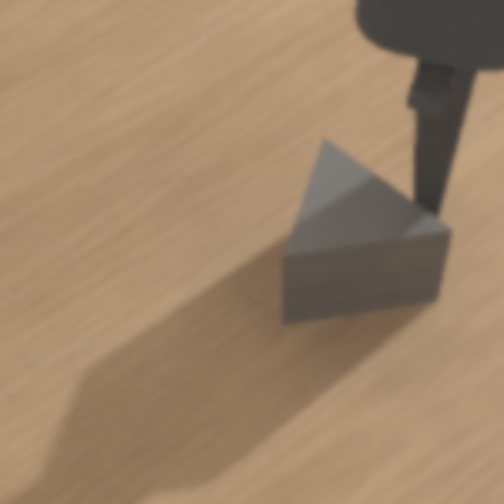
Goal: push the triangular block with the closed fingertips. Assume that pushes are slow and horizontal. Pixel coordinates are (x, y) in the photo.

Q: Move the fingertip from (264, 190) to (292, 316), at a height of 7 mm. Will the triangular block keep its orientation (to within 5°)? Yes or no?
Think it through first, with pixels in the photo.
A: In the photo, it goes mostly down.
The center of mass is at (349, 244). Projected to the push's height, it's at (347, 268).
The push's line passes left of the center of mass.
Pushing down, left of the center of mass, turns it counterclockwise.
Answer: No
